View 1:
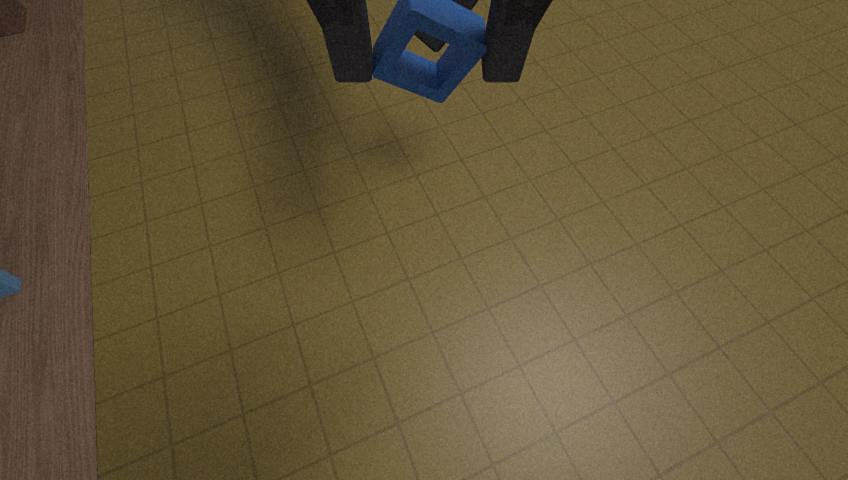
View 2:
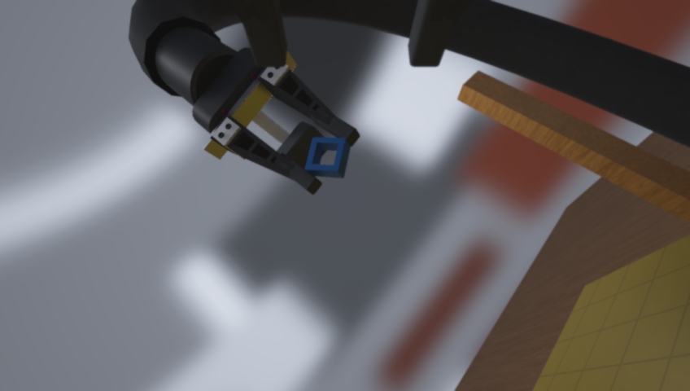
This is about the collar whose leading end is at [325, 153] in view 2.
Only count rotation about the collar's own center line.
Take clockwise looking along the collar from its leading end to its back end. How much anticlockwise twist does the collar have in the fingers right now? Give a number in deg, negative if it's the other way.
+29
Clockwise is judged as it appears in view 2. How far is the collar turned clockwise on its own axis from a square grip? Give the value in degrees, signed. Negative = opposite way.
-29
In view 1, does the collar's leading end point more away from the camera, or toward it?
Away
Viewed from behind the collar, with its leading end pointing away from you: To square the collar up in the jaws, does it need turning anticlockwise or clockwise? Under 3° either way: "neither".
Anticlockwise
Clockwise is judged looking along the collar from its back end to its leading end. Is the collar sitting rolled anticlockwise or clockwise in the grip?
Clockwise
